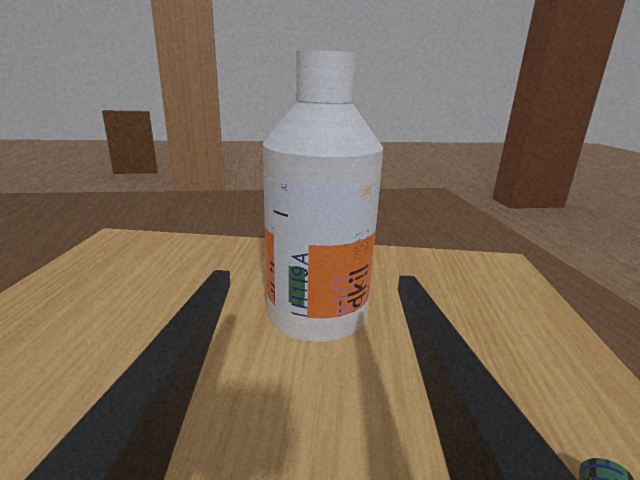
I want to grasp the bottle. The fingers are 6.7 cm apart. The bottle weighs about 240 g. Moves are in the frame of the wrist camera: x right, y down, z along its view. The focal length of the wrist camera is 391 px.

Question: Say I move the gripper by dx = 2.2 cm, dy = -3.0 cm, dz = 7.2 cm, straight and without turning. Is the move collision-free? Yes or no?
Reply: No

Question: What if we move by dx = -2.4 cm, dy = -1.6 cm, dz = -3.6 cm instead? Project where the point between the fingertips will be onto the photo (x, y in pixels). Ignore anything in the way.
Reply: (235, 240)

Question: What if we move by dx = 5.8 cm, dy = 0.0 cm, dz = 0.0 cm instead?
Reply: (460, 279)

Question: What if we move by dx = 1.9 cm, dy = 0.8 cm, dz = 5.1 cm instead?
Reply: (352, 285)

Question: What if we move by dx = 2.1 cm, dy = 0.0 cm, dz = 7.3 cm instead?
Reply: (352, 266)

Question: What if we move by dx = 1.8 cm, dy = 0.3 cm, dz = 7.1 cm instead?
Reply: (347, 272)

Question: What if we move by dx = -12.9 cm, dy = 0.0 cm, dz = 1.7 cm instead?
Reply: (23, 275)

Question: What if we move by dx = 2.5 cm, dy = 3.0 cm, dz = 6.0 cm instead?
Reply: (361, 323)

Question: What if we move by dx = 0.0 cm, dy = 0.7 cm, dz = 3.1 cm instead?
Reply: (315, 287)
